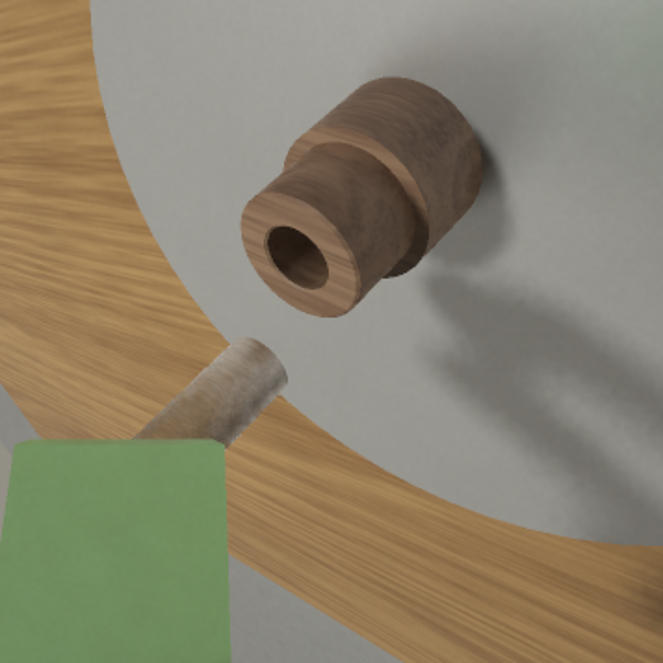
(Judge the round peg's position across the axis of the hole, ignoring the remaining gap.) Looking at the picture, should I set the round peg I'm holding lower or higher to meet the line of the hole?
higher
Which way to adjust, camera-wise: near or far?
Near.
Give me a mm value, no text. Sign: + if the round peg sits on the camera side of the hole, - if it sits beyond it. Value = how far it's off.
-10
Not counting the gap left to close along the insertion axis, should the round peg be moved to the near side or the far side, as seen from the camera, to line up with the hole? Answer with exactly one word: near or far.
near
